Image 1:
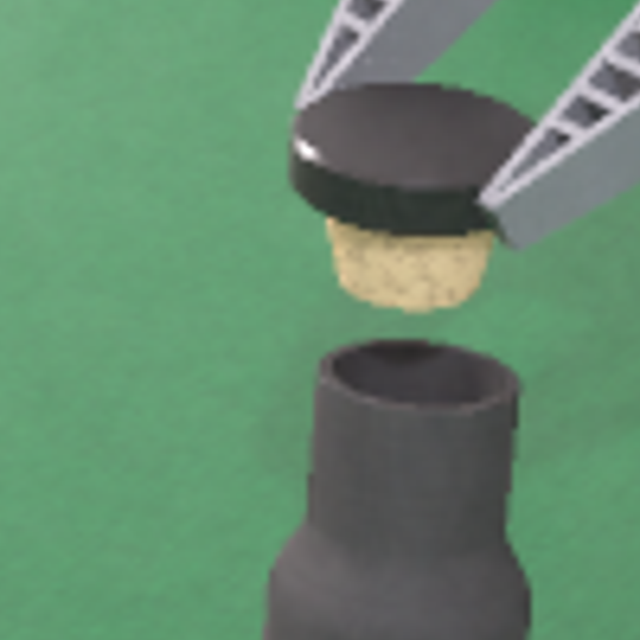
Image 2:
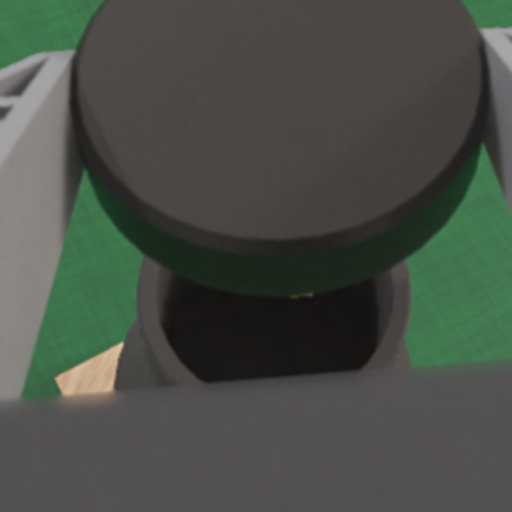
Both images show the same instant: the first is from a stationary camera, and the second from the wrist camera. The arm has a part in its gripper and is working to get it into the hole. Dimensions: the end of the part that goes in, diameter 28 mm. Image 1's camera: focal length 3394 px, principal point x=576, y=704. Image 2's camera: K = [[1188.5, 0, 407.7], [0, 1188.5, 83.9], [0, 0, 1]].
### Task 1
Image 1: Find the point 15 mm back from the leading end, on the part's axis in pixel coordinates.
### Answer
x=414, y=190

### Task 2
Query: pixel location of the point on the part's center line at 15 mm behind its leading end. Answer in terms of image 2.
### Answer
x=285, y=127

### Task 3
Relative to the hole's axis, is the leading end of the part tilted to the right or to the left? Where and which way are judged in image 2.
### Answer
right

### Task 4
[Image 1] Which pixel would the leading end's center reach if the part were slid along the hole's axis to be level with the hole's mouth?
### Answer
x=400, y=375

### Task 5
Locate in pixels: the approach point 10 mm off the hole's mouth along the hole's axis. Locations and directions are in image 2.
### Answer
x=280, y=255

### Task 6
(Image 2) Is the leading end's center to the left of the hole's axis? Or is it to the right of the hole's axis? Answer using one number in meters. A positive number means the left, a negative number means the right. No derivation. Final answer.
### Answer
0.000

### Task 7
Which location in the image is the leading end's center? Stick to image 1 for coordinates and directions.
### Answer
x=409, y=277

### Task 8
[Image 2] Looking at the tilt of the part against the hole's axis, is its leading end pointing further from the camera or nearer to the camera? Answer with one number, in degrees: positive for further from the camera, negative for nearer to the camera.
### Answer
-5

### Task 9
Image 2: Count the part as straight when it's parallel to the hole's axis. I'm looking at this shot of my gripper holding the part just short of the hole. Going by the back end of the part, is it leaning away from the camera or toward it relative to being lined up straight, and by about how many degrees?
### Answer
Away from the camera, 5°

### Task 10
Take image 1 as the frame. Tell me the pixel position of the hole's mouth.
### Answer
x=419, y=373

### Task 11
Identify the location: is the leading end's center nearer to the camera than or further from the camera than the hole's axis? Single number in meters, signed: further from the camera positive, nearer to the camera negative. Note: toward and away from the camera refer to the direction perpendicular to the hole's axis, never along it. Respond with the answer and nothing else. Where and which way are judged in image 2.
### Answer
0.003

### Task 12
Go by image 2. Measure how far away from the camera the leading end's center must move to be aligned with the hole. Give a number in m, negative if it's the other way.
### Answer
-0.003

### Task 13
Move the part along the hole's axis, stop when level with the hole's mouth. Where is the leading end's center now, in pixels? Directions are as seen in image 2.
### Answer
x=283, y=263

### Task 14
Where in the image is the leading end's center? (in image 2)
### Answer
x=290, y=205

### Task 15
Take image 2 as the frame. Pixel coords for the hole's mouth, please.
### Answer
x=276, y=287
